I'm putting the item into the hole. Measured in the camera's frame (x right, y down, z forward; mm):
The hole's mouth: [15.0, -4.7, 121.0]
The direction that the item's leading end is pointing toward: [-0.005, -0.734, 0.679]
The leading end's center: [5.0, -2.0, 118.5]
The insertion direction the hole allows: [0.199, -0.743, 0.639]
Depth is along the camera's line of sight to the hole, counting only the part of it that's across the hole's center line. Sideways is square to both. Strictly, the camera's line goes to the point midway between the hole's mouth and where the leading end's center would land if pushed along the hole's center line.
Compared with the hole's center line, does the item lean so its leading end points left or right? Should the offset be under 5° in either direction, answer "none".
left
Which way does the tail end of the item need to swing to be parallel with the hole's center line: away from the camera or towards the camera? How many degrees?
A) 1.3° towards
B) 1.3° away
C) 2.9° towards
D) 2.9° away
D
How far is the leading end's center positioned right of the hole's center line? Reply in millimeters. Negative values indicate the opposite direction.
-9.1
